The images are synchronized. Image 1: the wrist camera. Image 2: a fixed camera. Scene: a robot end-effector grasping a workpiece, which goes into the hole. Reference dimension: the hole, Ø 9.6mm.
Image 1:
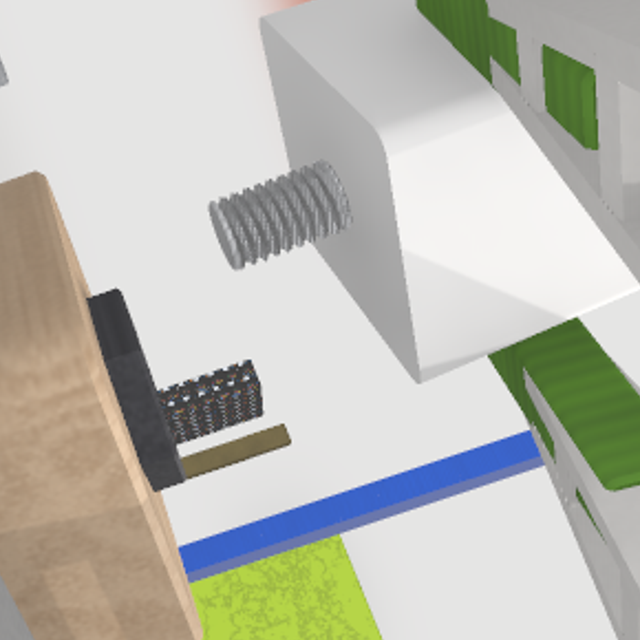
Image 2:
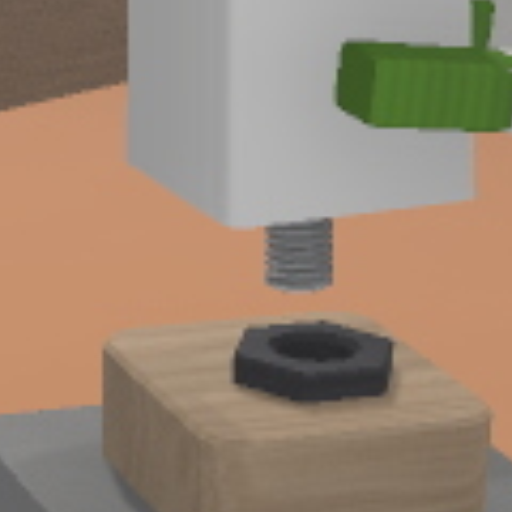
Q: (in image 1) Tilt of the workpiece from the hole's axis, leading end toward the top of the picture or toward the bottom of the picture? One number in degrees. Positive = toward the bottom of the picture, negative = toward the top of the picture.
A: 1.4
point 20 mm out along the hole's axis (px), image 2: (322, 187)
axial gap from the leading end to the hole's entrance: 11.6 mm
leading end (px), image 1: (221, 236)
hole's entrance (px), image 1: (154, 384)
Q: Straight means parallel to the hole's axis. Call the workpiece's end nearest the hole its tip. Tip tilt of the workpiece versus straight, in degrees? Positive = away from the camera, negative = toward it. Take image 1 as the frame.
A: -2.1°
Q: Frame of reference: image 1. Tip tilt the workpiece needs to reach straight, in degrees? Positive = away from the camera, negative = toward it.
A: +2.1°
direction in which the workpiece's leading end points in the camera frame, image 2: [-0.06, 0.92, 0.38]
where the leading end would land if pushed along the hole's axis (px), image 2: (294, 377)
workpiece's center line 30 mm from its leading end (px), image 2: (298, 26)
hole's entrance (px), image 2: (315, 346)
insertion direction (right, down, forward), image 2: [-0.09, 0.93, 0.36]
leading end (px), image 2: (298, 283)
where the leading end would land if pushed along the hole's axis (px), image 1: (115, 273)
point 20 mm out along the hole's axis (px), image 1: (339, 320)
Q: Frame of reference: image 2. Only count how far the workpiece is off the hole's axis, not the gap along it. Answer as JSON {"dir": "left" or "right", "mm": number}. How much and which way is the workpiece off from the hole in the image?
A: {"dir": "left", "mm": 2.2}
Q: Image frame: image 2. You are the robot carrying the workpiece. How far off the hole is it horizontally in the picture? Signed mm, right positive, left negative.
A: -2.2 mm
